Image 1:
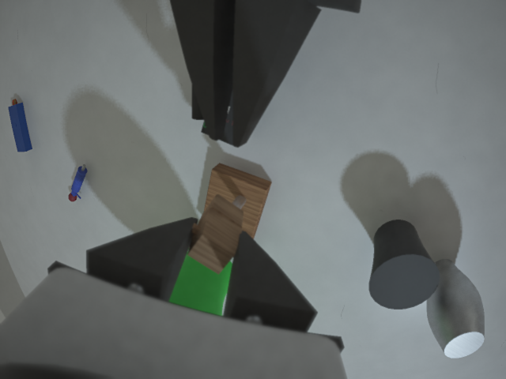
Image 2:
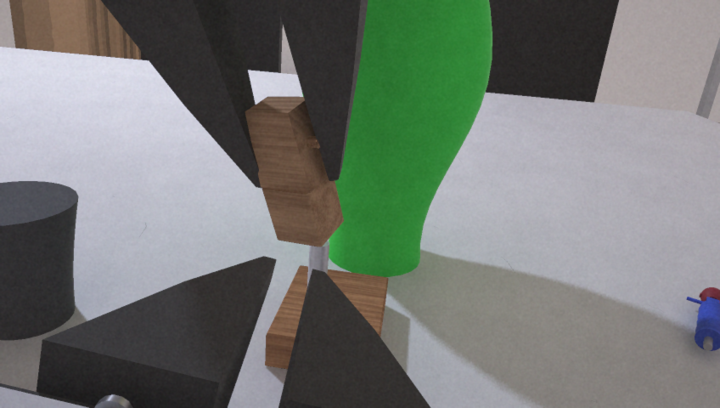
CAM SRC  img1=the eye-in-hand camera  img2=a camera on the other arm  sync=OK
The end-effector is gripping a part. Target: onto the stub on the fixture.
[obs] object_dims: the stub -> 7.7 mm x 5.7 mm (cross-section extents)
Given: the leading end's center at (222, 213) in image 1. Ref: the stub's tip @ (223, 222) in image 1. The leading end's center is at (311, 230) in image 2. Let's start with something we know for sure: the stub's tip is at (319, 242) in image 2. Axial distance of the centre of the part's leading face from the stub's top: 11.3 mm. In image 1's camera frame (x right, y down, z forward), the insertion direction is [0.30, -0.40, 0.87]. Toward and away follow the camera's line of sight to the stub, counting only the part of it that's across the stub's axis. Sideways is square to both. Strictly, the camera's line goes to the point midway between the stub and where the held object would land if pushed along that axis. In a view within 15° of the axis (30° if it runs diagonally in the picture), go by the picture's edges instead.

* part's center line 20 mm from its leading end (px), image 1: (218, 228)
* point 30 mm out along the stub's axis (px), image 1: (203, 249)
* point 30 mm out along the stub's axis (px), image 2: (324, 168)
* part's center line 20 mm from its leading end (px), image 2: (297, 181)
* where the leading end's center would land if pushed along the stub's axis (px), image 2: (309, 259)
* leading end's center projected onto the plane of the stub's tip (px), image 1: (229, 204)
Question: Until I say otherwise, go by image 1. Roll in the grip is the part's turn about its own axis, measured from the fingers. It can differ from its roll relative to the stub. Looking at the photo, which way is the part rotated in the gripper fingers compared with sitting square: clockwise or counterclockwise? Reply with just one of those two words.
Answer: clockwise
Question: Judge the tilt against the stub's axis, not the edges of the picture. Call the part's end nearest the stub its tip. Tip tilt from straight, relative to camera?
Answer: 15° away from the camera.
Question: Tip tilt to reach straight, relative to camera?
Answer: 15° toward the camera.
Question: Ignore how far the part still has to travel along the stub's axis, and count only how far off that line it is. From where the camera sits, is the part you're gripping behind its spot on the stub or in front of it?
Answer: In front
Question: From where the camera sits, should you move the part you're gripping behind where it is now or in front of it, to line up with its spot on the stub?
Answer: Behind
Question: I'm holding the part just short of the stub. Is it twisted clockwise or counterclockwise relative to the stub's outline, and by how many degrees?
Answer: Clockwise, 21 degrees.
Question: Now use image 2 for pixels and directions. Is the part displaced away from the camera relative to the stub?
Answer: No
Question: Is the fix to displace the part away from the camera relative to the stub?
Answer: Yes
